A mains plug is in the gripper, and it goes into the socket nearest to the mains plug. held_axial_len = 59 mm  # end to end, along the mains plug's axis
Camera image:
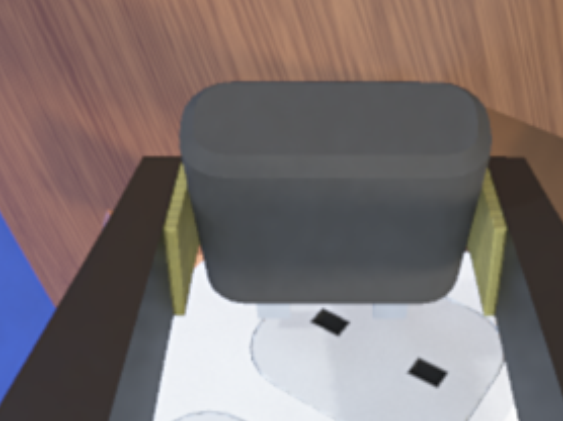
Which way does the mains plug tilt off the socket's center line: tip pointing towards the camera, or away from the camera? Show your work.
If it were straight, the mains plug would be seen about 38° from end-on
It's seen about 27° from end-on
Its tail end leans 38 - 27 = 11° towards the camera, so its tip points away from the camera
So: Away
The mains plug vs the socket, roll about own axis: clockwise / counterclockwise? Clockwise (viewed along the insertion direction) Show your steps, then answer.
Across its tip, its midline runs from (258, 310) to (405, 310)
Matched to the socket, that would run from (271, 274) to (394, 347)
So it's rolled about 34° counterclockwise
So: Counterclockwise
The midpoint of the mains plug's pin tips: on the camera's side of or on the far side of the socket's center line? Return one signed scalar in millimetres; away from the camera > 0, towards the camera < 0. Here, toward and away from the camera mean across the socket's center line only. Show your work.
Tip at (331, 310), socket at (378, 347)
Gap along the axis ≈ 3.8 mm
Pushed straight in, it lands at (331, 322)
Its miss has a component of 23.5 px away from the camera
Scale that way ≈ 4.15 px/mm
Offset = 23.5 / 4.15 = 5.7 mm
So: 5.7
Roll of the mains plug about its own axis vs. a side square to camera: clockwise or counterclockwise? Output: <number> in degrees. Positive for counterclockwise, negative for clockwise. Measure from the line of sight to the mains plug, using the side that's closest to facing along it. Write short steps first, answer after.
Across its tip, its midline runs from (258, 310) to (405, 310)
Square to the camera, that would run from (258, 308) to (405, 311)
So it's rolled about 1° counterclockwise
So: 1
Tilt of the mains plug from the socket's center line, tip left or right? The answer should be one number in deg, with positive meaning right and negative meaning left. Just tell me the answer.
-1
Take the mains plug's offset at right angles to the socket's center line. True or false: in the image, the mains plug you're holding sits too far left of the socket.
True
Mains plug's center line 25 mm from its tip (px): (333, 243)
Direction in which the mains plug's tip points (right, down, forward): [0.01, 0.58, 0.82]
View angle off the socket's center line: 36 degrees
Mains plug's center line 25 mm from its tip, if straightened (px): (330, 221)
